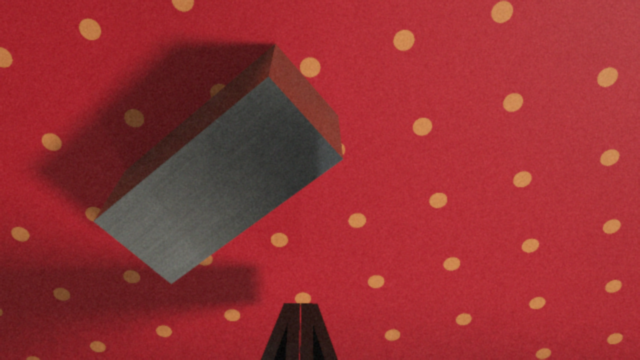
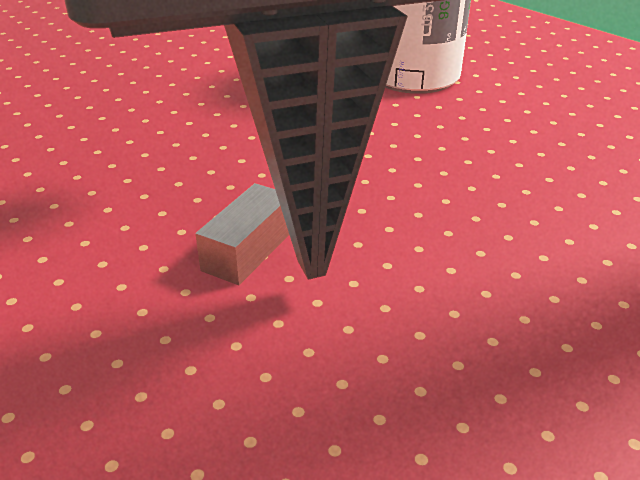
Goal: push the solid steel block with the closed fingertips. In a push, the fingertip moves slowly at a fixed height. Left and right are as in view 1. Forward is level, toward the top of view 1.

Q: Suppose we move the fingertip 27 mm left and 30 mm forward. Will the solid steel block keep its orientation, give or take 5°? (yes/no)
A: no
